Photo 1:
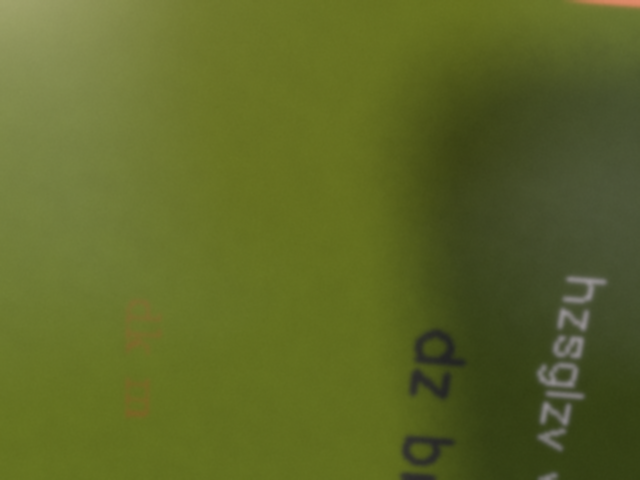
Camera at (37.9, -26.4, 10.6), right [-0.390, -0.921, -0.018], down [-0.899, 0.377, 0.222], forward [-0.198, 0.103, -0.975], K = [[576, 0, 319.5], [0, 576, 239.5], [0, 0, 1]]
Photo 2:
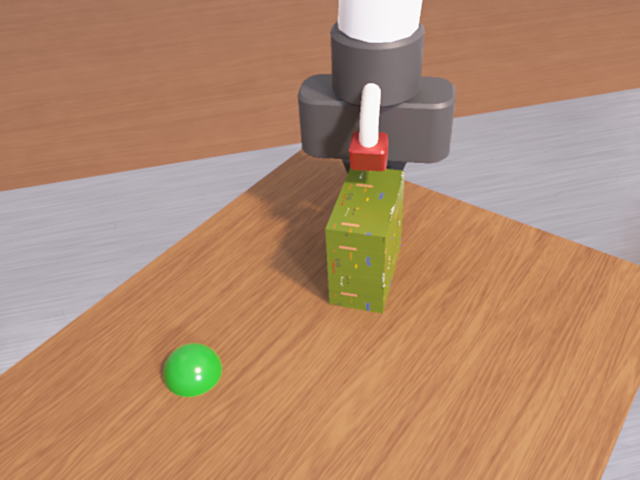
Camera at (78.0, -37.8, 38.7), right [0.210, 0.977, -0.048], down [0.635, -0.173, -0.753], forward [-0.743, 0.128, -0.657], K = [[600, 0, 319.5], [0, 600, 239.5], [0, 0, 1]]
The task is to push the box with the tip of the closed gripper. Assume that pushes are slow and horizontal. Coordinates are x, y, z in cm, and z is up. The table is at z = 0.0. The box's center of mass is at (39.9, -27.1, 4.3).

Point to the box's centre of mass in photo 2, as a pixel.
(367, 238)
